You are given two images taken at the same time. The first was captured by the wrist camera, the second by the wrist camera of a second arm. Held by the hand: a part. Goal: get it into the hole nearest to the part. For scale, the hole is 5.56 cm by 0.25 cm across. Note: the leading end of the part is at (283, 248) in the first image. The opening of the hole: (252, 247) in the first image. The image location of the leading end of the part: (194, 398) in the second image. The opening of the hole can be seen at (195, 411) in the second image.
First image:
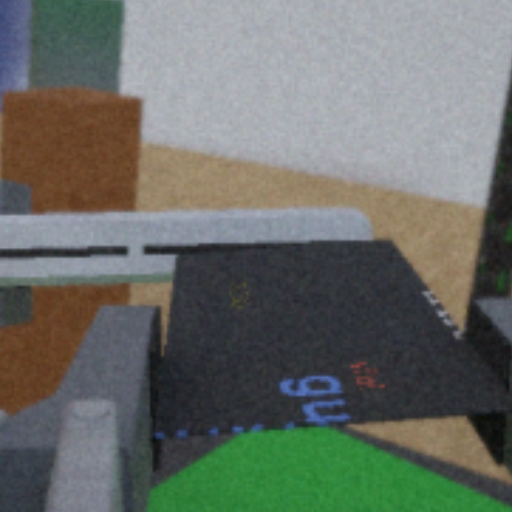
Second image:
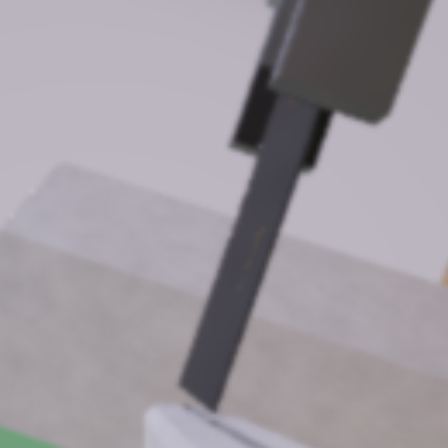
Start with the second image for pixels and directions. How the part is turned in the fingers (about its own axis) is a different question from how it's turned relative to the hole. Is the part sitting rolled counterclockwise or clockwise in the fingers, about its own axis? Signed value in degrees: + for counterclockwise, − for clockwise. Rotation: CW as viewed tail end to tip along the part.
4
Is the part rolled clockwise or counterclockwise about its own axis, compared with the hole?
Counterclockwise
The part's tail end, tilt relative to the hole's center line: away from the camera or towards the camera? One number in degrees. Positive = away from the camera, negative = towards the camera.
-1
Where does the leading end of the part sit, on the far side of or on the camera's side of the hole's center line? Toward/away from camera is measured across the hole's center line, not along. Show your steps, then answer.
Tip at (194, 398), hole at (195, 411)
Gap along the axis ≈ 2.5 mm
Pushed straight in, it lands at (194, 409)
Its miss has a component of 1.8 px away from the camera
Scale that way ≈ 0.23 px/mm
Offset = 1.8 / 0.23 = 7.8 mm
Final answer: Far side
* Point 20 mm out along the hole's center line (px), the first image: (260, 245)
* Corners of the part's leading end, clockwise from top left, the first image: (181, 254), (385, 238), (385, 242), (182, 257)
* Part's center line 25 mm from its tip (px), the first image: (293, 282)
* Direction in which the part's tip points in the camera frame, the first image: [0.00, -0.25, 0.97]
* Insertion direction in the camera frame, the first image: [-0.04, 0.08, 1.00]
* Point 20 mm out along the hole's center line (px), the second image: (195, 316)
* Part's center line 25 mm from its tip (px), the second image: (232, 289)
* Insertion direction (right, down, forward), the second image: [0.00, 1.00, 0.05]
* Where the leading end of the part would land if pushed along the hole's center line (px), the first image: (281, 248)
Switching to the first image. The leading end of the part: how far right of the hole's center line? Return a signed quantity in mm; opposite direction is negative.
7.6
